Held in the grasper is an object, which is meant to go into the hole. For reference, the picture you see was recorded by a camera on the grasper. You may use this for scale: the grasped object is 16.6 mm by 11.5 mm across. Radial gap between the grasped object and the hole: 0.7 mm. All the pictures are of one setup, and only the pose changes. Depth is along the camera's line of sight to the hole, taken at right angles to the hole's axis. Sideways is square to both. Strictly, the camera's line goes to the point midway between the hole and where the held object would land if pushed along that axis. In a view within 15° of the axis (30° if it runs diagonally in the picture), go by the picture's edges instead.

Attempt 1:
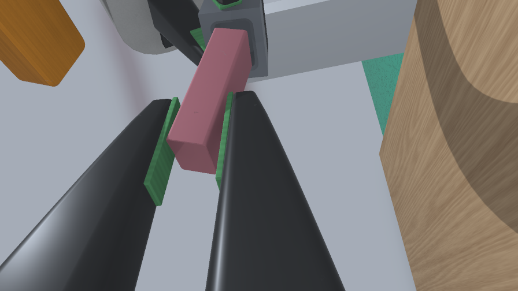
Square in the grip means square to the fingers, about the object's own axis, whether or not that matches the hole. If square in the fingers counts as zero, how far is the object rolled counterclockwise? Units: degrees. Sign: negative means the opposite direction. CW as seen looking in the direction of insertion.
-3
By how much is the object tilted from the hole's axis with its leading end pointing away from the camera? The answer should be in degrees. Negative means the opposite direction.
-19
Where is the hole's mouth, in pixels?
(235, 47)

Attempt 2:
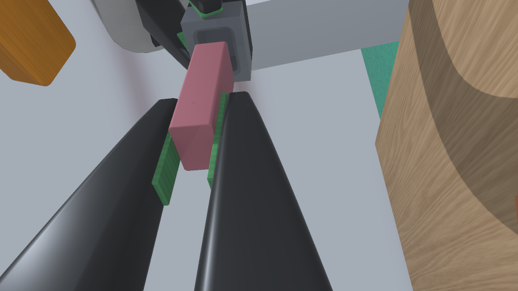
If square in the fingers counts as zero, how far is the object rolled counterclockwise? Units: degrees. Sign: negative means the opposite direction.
0
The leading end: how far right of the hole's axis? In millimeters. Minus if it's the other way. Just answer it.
0.0
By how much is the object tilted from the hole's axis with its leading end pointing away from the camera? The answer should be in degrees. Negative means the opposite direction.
0
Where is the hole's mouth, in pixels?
(217, 53)

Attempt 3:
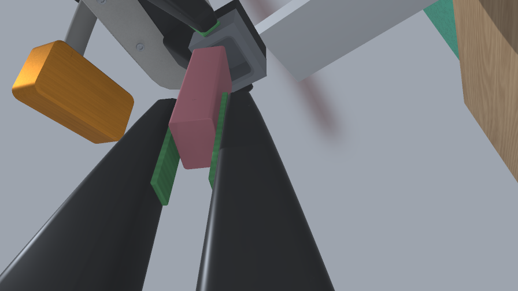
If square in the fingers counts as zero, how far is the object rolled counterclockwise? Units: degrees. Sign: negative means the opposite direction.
0
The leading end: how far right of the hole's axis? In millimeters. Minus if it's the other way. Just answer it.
-5.4
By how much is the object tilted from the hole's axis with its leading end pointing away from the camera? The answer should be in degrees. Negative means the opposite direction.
3
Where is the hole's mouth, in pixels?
(228, 62)

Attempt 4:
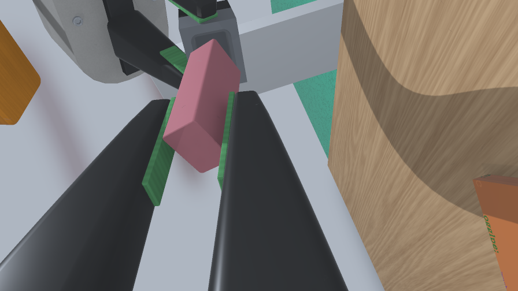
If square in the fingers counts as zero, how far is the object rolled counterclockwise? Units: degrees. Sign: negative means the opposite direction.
26
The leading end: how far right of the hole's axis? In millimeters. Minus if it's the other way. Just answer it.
-0.3
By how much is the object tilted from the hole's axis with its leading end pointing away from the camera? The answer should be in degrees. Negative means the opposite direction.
-5
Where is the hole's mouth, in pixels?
(215, 57)

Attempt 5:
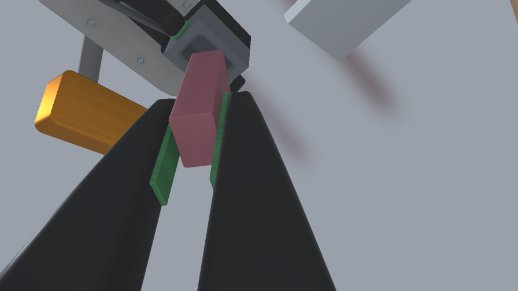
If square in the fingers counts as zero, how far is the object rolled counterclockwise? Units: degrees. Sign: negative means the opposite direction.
0
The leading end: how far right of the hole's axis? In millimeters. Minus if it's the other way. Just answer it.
2.9
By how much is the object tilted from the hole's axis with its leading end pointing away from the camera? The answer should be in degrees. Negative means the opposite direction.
8
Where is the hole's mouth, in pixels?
(206, 61)

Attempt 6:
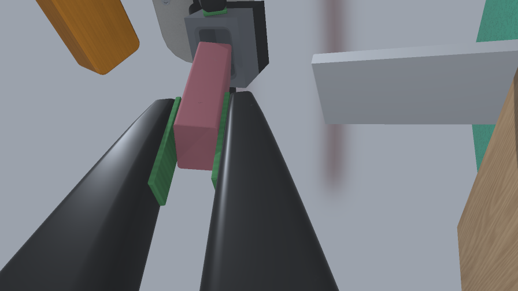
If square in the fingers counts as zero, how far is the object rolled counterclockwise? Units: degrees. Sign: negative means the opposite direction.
-12
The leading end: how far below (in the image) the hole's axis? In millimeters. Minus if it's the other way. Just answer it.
2.6
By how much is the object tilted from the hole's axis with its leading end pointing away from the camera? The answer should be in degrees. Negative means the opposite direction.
10
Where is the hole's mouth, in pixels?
(215, 54)

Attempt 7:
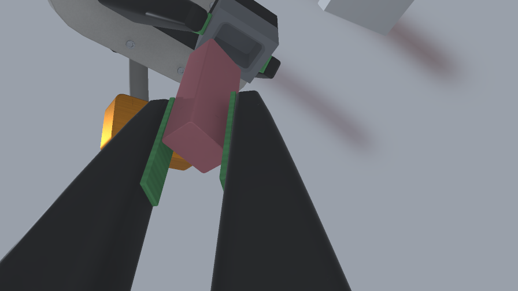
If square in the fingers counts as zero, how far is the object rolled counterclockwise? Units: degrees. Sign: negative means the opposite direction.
30
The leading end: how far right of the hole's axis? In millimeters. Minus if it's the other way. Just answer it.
-6.6
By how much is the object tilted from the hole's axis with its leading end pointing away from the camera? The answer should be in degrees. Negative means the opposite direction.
0
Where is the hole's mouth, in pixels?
(235, 48)

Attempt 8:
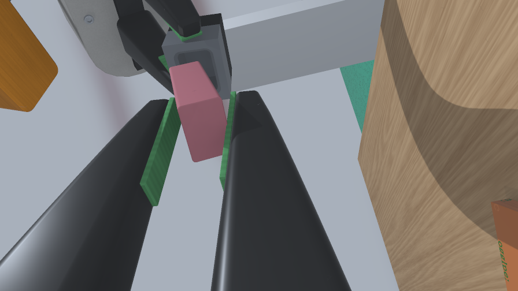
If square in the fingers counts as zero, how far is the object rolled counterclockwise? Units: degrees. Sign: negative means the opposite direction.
3
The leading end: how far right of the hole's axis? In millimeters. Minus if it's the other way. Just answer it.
-2.2
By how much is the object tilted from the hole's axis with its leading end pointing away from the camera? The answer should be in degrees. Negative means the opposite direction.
17
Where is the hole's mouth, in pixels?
(198, 74)
